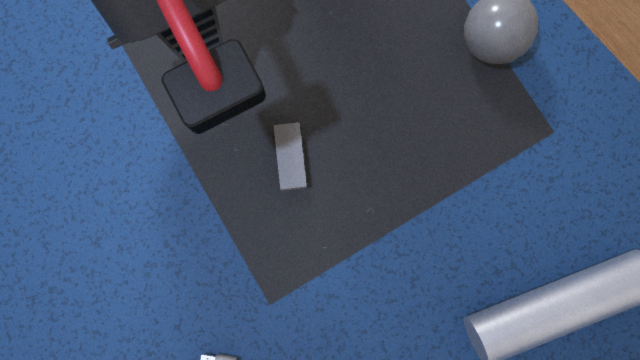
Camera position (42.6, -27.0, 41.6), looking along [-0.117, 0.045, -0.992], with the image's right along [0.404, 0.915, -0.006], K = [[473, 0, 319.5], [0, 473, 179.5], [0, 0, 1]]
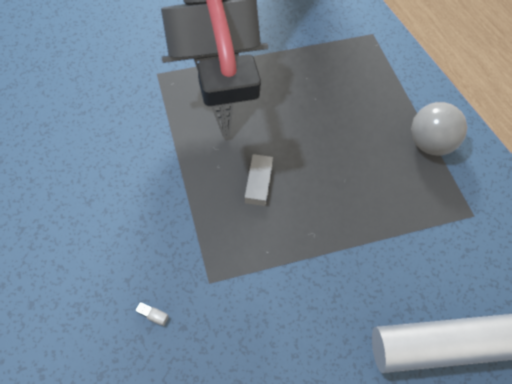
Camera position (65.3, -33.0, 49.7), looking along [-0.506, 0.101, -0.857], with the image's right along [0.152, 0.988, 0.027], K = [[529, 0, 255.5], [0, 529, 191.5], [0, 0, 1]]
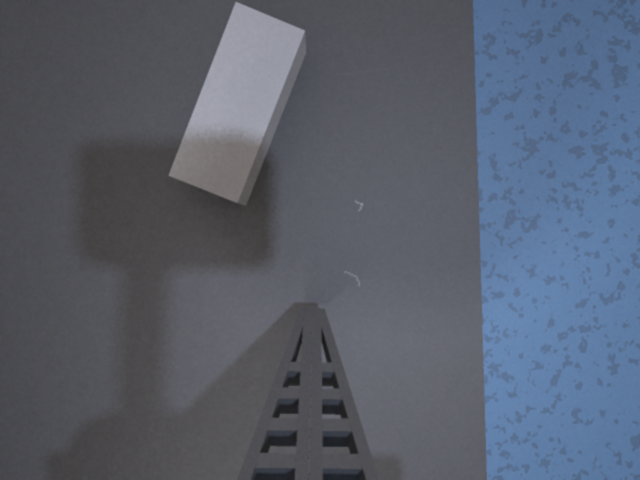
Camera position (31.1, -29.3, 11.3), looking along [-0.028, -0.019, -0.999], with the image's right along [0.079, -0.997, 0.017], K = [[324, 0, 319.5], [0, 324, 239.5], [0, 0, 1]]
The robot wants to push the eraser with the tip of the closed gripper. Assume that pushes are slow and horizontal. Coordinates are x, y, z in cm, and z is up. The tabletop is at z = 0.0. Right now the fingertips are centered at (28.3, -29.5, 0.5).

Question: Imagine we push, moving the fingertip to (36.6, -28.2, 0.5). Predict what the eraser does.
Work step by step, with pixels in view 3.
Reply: The push goes from (312, 313) to (293, 61).
In view 3, it goes mostly up.
The center of mass is at (241, 110).
The push's line passes right of the center of mass.
Pushing up, right of the center of mass, turns it counterclockwise.
Answer: It slides, and turns counterclockwise by about 10° (seen from above).

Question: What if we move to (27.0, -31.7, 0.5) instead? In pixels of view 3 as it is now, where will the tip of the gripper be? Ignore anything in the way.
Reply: (375, 357)
